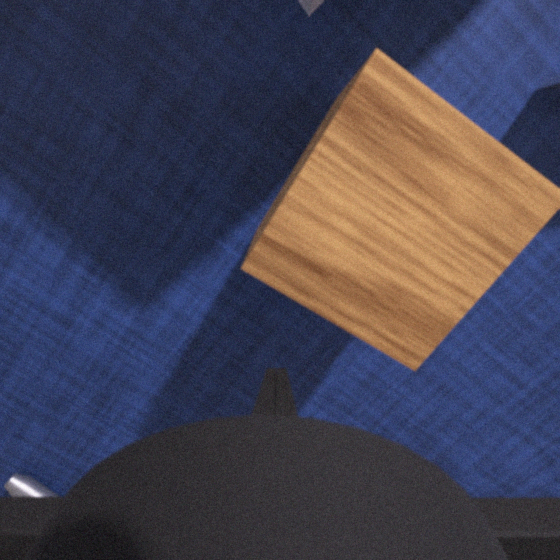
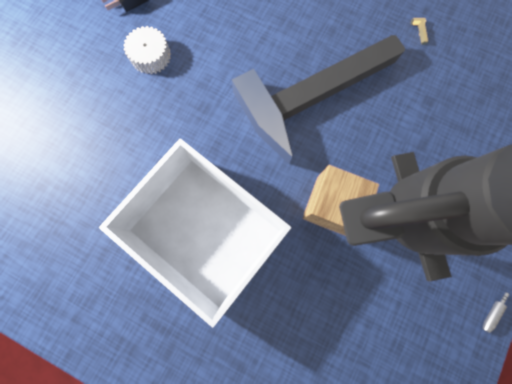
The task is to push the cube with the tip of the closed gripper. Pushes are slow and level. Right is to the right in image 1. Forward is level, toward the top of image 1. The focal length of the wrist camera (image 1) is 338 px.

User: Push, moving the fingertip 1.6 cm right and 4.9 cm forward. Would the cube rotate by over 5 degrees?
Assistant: Yes

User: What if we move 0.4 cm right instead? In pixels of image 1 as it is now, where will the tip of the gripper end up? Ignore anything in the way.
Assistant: [290, 372]
